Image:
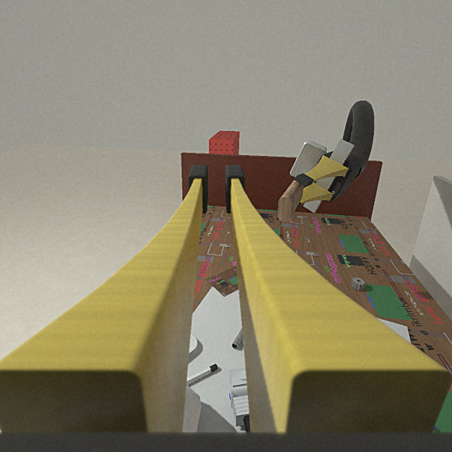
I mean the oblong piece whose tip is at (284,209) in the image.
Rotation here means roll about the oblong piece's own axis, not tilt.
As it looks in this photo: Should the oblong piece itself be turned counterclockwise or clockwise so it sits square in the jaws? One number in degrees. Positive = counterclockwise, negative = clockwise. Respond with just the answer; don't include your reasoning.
-20
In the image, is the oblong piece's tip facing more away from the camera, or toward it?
toward
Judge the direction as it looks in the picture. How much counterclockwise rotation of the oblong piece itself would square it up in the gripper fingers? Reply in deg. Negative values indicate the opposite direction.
-20
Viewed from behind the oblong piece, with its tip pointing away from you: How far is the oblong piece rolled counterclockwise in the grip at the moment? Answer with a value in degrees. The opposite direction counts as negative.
-20
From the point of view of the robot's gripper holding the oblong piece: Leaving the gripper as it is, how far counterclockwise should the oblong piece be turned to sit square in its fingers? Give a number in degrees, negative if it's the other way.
20
